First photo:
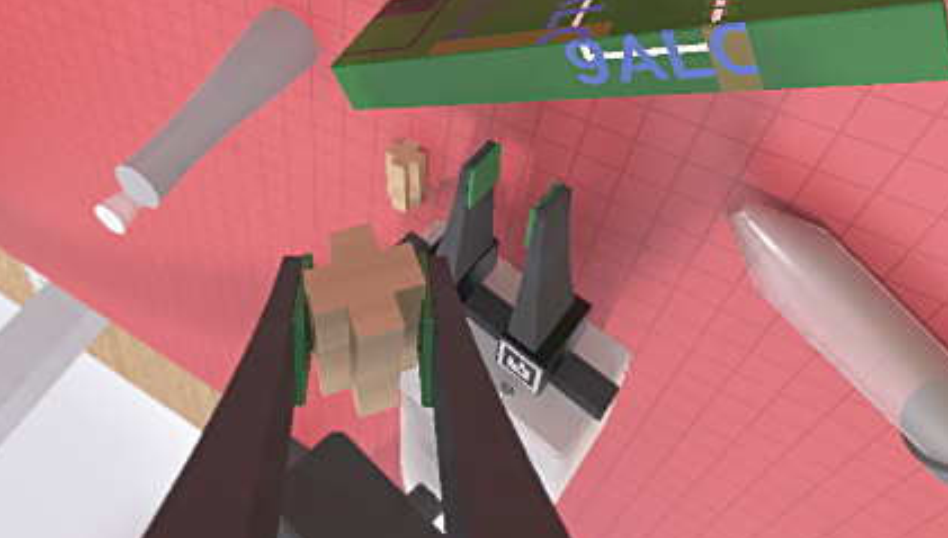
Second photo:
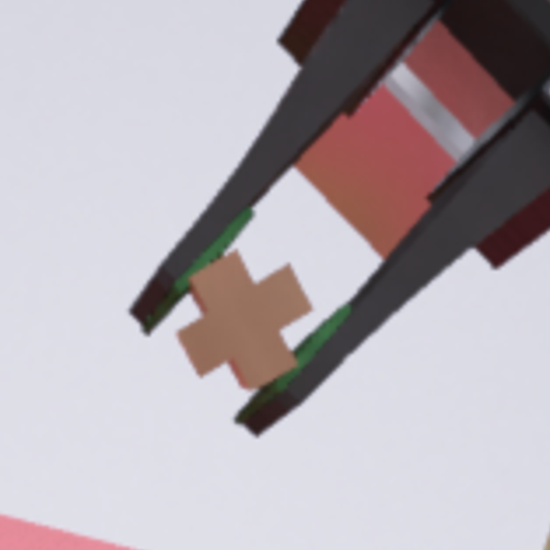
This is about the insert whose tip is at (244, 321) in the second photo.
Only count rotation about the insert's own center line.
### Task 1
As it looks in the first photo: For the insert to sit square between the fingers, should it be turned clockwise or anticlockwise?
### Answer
Clockwise
